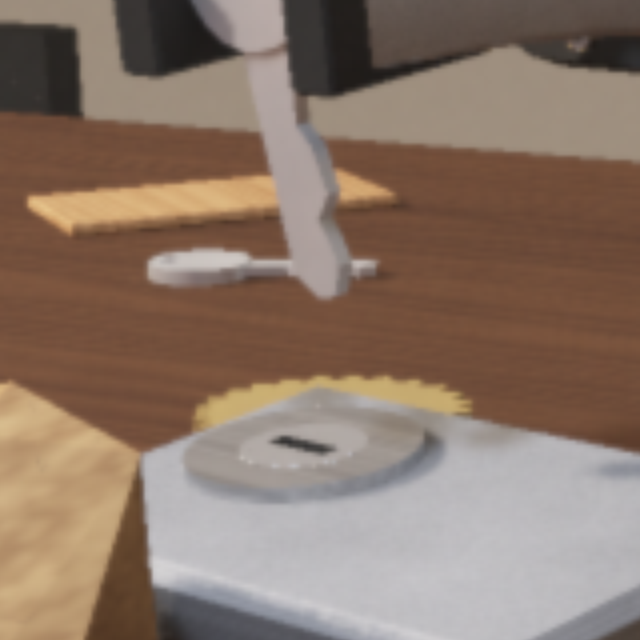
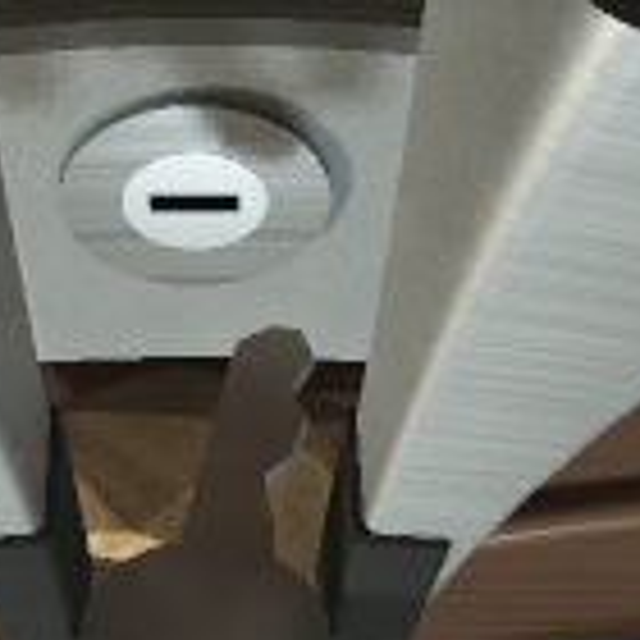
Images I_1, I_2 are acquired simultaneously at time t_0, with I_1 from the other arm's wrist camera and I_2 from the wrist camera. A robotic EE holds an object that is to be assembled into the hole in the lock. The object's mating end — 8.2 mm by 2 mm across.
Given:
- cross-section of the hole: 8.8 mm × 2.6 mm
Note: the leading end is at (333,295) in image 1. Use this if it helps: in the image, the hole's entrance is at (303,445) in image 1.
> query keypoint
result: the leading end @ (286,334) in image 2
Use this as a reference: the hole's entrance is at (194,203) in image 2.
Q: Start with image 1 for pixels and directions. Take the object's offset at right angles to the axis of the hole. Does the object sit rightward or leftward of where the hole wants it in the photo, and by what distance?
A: Rightward, 5.0 mm

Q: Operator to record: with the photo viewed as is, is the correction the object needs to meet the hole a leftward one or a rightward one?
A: Leftward

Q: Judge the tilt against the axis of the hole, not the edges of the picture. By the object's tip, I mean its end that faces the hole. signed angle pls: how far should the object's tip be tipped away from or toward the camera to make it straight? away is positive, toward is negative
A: +11°

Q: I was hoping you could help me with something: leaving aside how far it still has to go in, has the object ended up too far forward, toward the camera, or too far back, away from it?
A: forward

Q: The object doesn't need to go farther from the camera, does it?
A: Yes, it does.

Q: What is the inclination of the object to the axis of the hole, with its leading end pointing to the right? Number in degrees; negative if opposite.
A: +7

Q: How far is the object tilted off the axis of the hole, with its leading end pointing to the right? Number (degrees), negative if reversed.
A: +7

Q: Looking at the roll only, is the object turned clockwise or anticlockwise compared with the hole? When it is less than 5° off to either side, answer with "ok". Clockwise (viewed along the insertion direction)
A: ok

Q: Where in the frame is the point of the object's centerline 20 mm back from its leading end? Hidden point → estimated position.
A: (289,103)

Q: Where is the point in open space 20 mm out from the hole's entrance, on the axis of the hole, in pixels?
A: (282,266)

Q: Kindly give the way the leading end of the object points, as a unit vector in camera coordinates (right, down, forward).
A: [0.21, 0.95, 0.24]

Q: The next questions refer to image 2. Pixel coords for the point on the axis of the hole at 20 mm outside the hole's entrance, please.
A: (195,342)

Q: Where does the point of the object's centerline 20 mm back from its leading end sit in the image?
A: (243,498)

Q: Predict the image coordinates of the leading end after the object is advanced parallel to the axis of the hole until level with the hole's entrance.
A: (278,209)

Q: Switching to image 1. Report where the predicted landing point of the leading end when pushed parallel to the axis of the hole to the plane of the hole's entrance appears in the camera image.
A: (351,460)

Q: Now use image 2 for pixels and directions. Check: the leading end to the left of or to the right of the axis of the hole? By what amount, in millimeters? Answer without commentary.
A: 8.2 mm right

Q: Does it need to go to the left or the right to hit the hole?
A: left
